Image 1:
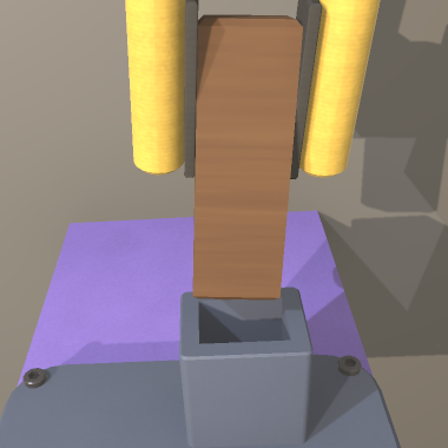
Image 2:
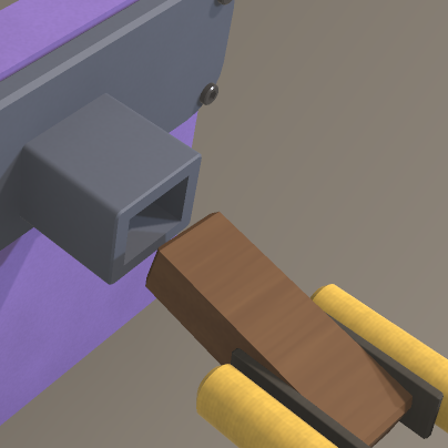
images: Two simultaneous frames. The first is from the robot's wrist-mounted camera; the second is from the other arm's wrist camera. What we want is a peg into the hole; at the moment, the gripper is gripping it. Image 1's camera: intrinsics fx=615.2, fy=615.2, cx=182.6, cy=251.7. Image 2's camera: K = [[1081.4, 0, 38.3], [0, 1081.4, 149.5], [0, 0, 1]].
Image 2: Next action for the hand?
Swing the peg's rear end 9° toward the top of the picture and 5° toward the viewer, pivoting on its tip. Shift the peg 1.3 mm toward the top of the picture and 3.6 mm toward the viewer. Then push it straight in.
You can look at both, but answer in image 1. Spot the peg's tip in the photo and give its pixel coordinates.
(234, 287)
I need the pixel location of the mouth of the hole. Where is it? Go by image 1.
(242, 319)
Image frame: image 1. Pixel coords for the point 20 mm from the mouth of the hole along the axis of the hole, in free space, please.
(240, 226)
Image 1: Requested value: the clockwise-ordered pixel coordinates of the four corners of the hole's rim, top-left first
(198, 301), (282, 297), (291, 340), (199, 344)
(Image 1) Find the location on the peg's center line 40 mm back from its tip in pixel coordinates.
(245, 60)
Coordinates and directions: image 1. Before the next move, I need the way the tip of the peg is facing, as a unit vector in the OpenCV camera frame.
[-0.01, 0.91, 0.41]
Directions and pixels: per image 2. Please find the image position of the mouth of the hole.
(156, 220)
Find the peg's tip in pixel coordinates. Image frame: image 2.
(178, 245)
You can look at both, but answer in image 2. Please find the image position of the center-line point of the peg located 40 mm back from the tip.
(345, 412)
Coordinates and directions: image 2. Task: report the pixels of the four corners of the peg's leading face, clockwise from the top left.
(158, 247), (210, 213), (197, 243), (146, 276)
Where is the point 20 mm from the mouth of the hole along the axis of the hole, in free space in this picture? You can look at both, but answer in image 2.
(245, 283)
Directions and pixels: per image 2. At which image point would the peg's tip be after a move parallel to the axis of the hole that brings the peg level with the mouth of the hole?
(158, 231)
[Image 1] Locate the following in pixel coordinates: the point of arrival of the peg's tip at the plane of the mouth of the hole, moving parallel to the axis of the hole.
(234, 307)
